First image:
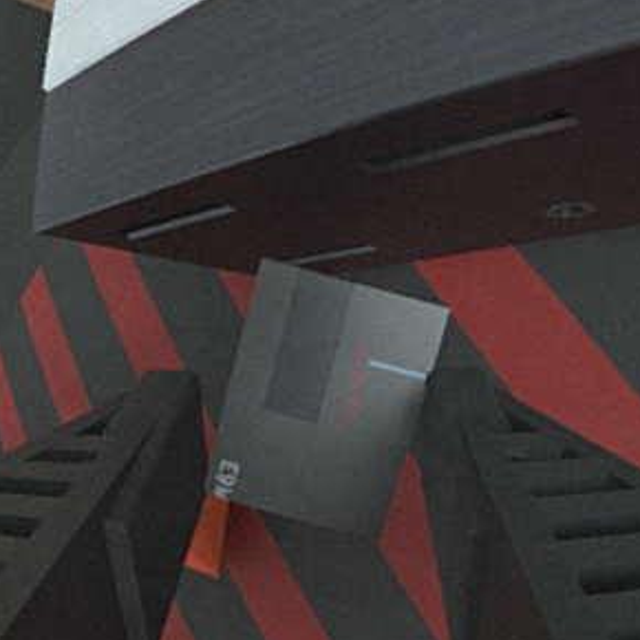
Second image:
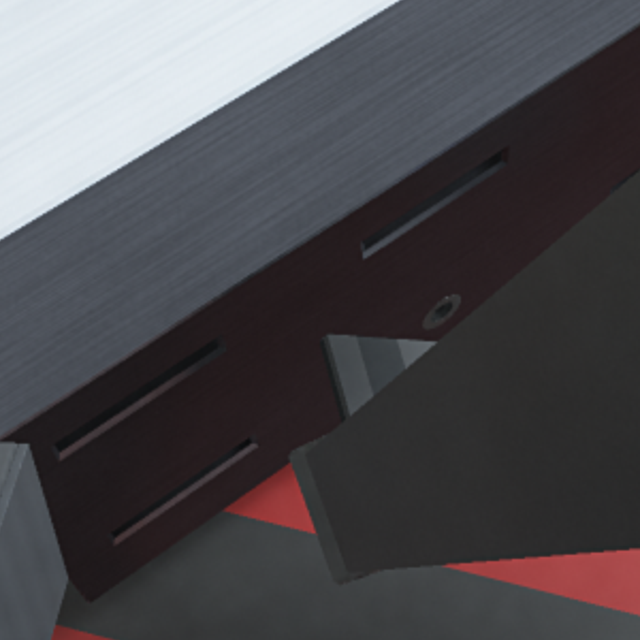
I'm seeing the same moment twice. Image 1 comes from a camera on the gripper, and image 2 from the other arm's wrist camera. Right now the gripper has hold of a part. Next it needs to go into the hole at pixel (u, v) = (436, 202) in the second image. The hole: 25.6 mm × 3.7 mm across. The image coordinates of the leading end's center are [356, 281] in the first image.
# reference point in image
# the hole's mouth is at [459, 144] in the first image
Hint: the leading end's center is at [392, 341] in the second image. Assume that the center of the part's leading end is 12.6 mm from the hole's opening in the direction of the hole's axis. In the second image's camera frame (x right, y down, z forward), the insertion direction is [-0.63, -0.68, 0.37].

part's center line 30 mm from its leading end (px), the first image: [295, 502]
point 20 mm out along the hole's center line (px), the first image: [469, 325]
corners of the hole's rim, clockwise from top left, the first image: [356, 164], [560, 111], [572, 123], [374, 171]
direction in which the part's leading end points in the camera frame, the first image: [0.26, -0.96, -0.06]
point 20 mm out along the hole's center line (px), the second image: [522, 296]
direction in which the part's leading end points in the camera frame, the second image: [-0.30, -0.84, 0.45]
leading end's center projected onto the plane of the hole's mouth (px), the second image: [340, 280]
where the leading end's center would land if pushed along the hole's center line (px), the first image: [354, 184]
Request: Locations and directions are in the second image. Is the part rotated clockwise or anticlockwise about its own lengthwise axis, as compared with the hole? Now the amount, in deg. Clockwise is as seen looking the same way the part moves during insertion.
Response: clockwise, 37.4°
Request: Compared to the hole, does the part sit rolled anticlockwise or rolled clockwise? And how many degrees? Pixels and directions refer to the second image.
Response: clockwise, 37.4°
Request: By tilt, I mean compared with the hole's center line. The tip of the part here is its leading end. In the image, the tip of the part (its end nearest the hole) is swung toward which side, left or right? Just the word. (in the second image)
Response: right
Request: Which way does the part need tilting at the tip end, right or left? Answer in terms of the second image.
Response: Left
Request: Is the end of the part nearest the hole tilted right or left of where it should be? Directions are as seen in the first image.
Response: right
